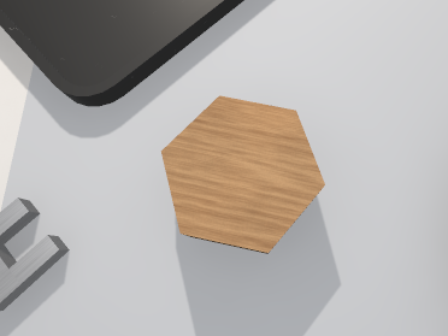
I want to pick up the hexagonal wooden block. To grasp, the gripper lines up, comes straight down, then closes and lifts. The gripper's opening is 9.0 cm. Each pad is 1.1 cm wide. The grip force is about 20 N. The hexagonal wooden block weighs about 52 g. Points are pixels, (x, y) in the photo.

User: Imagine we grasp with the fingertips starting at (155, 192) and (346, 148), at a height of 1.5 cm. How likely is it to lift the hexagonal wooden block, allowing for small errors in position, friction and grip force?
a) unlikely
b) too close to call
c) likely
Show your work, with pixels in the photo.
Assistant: Way in: clear.
The fingers overlap it by 1.0 cm from their tips.
Width at the pads: 6.4 cm
Once gripped, the pads press on it about 5° from head-on.
Weight: about 52 g
Center of mass: (243, 174), 0.1 cm horizontally from the middle of where it's gripped
The pads can hold that.
Answer: c
